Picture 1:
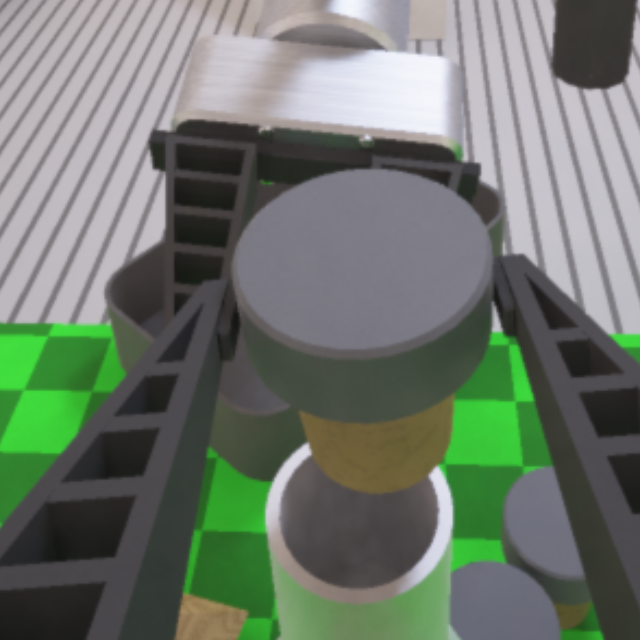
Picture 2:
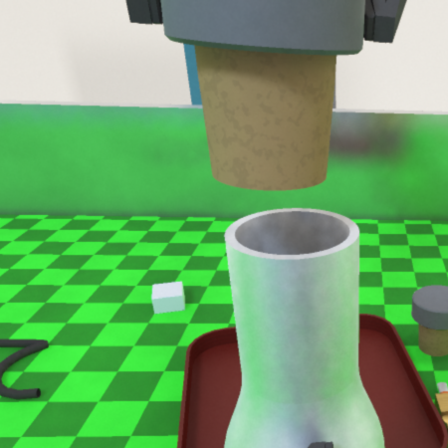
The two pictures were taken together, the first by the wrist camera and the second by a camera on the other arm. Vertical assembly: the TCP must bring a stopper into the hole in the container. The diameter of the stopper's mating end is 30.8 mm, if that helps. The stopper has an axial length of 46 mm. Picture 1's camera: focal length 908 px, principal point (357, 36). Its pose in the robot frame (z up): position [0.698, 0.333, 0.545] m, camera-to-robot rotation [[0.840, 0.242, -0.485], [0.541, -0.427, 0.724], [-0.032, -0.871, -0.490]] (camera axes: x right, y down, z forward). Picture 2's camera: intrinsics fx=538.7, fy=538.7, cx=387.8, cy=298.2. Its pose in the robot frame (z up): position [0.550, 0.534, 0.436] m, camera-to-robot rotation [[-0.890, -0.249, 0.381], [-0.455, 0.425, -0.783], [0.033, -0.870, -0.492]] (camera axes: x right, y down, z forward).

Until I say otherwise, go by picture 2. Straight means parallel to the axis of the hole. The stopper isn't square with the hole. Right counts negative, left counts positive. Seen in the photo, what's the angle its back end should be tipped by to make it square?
3°

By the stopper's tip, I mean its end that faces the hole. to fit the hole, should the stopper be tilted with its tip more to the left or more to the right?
right

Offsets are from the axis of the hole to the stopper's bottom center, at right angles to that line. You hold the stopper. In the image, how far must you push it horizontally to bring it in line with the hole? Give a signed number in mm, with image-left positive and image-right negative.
-5 mm

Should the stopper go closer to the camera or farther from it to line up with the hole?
Farther

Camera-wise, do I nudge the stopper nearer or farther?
farther

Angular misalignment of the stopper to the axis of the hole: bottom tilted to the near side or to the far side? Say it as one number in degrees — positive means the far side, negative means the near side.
-1
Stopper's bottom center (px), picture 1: (379, 424)
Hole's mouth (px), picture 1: (359, 507)
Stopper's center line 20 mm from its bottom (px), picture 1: (371, 354)
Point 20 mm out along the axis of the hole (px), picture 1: (355, 441)
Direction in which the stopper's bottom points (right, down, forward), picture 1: [0.08, 0.85, 0.51]
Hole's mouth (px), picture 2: (293, 231)
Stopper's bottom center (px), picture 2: (270, 174)
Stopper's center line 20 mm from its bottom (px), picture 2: (268, 89)
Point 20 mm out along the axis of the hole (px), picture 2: (289, 158)
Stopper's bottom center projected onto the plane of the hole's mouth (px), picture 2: (275, 238)
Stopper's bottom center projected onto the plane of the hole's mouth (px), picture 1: (381, 482)

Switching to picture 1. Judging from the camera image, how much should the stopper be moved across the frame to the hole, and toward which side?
5 mm toward the left
